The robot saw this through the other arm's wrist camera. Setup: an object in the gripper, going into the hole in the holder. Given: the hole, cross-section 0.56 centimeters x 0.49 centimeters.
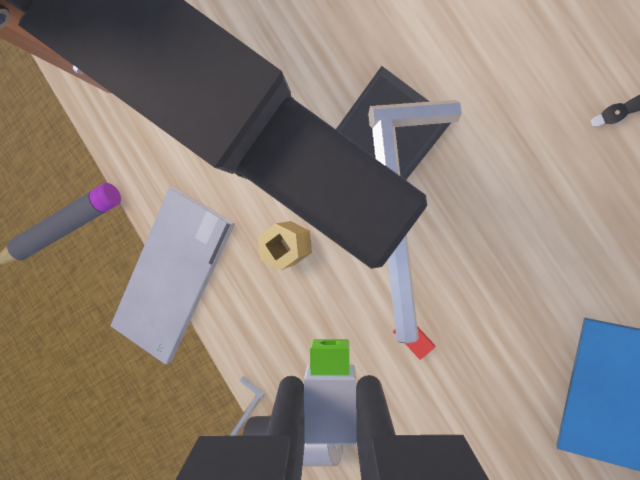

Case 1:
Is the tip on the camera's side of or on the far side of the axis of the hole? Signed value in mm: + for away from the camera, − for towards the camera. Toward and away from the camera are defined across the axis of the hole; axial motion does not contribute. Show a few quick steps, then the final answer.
Tip at x=408, y=341, hole at x=330, y=342
Gap along the axis ≈ 4.2 mm
Pushed straight in, it lands at x=408, y=359
Its miss has a component of 16.0 px towards the camera
Scale that way ≈ 1.07 px/mm
Offset = 16.0 / 1.07 = 15.0 mm
=> -15.0
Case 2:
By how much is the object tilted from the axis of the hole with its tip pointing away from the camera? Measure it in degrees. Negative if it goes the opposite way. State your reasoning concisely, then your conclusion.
Tip at x=408, y=341
50 mm back along its center line: x=382, y=118
If it were straight, that would be at x=407, y=114
The difference has a component of 1.6 px away from the camera
At about 0.86 px/mm, that's 1.6 / 0.86 = 1.9 mm
Its rear end leans asin(1.9 / 50) = 2° that way, so its tip points towards the camera
=> -2
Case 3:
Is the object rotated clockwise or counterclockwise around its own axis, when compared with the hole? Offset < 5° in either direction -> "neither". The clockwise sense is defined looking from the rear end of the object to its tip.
counterclockwise
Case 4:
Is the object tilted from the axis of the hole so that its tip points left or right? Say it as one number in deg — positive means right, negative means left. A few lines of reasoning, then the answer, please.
Tip at x=408, y=341
50 mm back along its center line: x=382, y=118
If it were straight, that would be at x=407, y=114
The difference has a component of 24.2 px left
At about 4.57 px/mm, that's 24.2 / 4.57 = 5.3 mm
Its rear end leans asin(5.3 / 50) = 6° that way, so its tip points right
=> 6
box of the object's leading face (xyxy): [397, 338, 418, 343]
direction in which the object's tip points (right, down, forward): [0.11, 0.99, 0.00]
